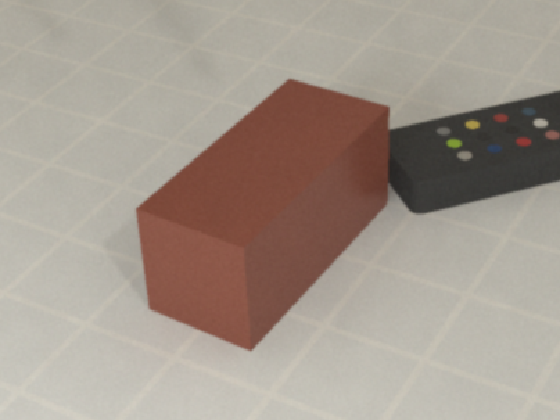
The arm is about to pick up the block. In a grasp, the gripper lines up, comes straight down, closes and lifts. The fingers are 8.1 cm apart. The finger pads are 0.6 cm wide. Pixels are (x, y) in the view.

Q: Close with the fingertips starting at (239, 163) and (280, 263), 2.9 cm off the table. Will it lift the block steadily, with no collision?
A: No.
